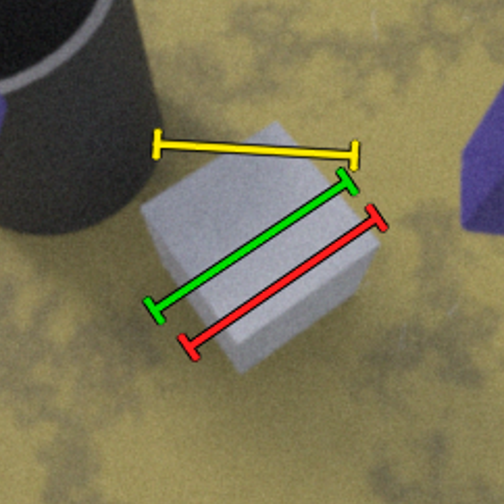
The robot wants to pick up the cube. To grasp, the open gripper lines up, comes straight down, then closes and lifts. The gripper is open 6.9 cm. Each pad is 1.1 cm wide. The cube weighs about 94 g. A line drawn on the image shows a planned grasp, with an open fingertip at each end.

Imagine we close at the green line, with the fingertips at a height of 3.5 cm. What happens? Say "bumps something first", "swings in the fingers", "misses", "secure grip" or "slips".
secure grip
